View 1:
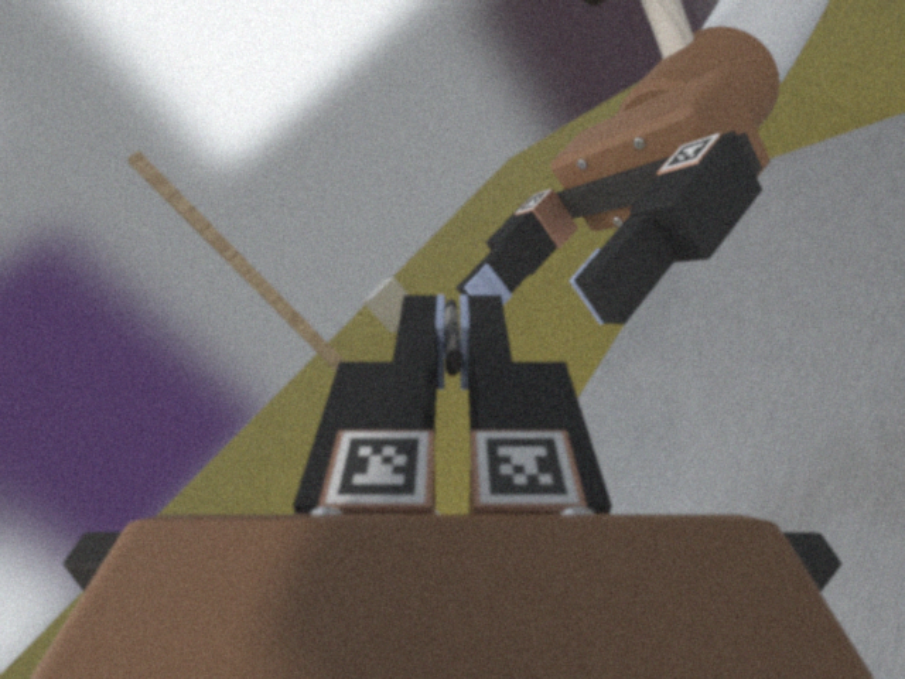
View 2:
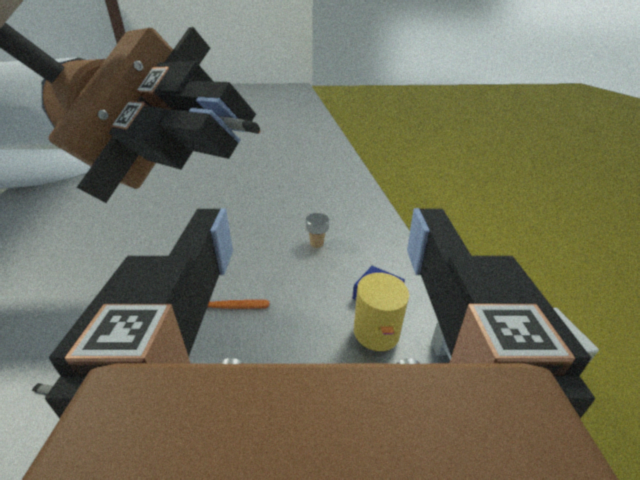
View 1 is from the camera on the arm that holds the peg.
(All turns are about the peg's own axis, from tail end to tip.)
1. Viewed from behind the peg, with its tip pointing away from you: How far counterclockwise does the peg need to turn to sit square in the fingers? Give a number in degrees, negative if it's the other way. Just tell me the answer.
+8
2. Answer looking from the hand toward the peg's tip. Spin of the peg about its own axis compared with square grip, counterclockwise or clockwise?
Clockwise
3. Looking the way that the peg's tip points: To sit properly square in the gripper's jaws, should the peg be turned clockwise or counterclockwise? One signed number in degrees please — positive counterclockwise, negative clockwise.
+8
